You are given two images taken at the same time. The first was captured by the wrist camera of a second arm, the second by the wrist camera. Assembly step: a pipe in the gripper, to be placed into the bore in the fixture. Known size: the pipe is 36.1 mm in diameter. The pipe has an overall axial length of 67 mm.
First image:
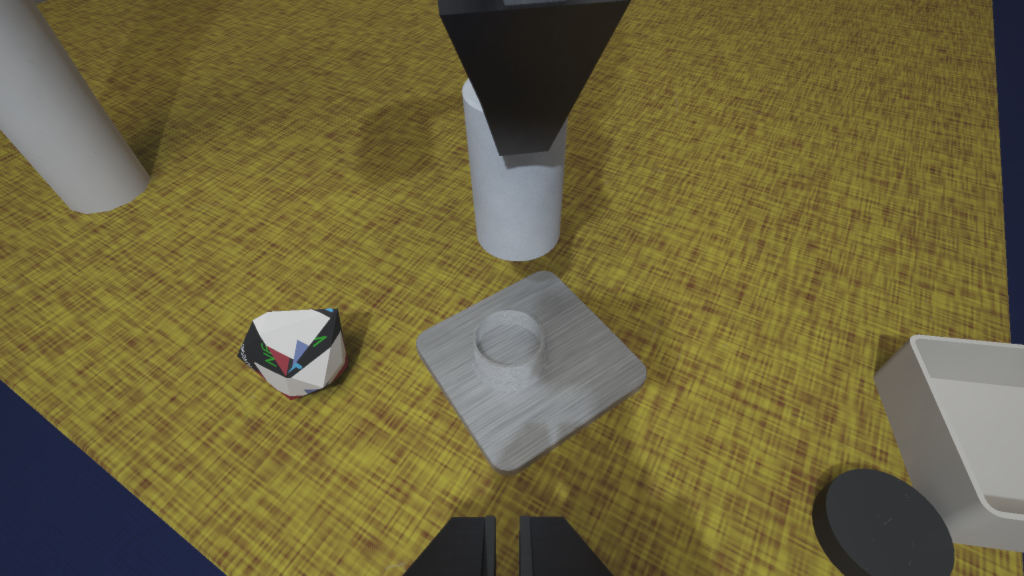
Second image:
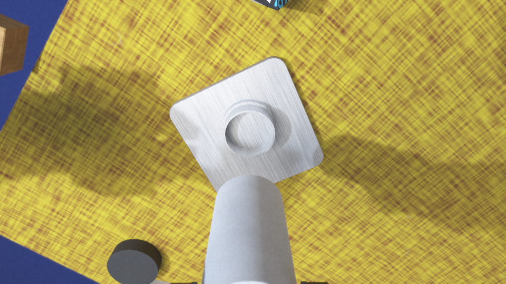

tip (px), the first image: (518, 231)
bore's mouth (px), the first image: (508, 336)
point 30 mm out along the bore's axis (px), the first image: (506, 302)
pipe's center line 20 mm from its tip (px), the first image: (517, 194)
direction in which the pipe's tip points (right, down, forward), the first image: [0.02, 0.65, 0.76]
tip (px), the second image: (249, 203)
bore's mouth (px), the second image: (249, 135)
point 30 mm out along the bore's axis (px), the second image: (249, 152)
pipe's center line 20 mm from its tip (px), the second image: (249, 228)
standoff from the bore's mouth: 78.1 mm
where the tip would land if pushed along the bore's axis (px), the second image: (249, 142)
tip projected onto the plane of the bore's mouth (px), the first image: (520, 334)
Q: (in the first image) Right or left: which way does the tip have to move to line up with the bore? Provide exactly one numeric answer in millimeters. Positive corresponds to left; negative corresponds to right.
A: 6.4
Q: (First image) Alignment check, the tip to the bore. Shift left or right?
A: left
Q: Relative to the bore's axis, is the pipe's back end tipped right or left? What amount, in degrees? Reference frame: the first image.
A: 0°
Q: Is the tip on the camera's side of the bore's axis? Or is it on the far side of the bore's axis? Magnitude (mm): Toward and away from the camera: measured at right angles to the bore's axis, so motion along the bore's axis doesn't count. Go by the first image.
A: 0.7 mm to the far side
